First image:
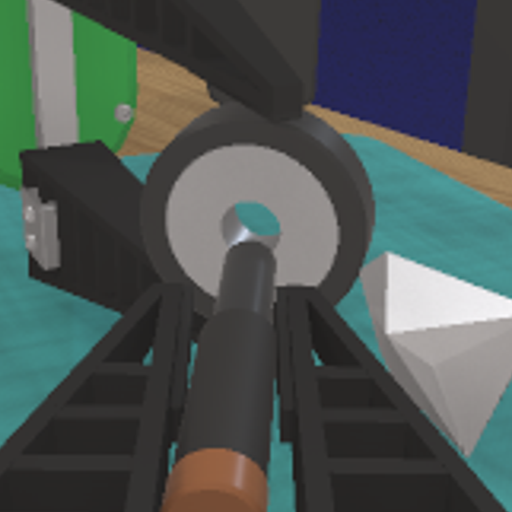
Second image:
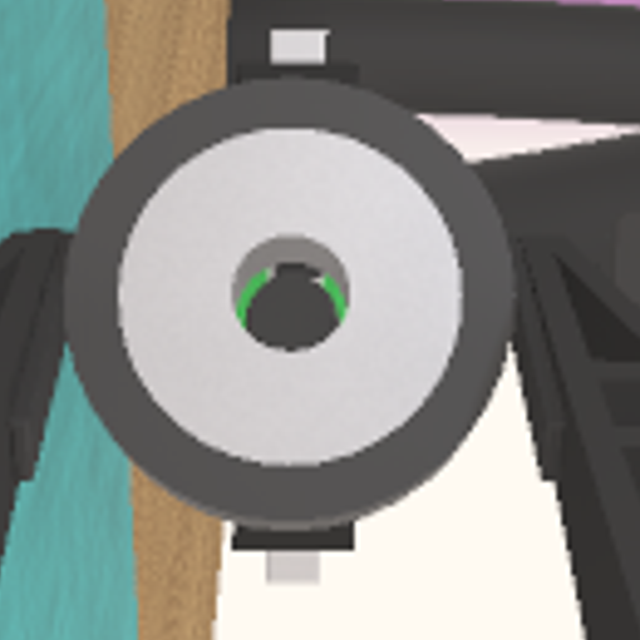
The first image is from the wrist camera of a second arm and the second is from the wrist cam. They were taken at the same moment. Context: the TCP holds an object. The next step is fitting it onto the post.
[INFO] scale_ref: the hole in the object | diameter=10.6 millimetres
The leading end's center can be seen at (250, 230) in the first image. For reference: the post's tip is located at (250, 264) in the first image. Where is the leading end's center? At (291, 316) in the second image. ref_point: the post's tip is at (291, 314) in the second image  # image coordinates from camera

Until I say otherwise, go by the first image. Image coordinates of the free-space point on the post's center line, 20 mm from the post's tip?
(257, 216)
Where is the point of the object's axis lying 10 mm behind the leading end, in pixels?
(263, 209)
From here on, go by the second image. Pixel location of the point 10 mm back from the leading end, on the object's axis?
(290, 293)
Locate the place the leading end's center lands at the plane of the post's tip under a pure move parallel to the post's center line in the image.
(291, 321)
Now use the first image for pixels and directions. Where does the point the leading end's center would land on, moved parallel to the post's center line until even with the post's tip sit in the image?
(245, 264)
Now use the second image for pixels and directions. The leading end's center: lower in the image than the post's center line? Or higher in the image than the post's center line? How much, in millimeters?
lower, 0.8 mm
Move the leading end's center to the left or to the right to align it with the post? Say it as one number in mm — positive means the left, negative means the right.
0.0
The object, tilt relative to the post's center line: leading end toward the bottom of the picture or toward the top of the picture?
down
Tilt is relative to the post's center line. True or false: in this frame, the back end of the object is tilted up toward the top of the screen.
True
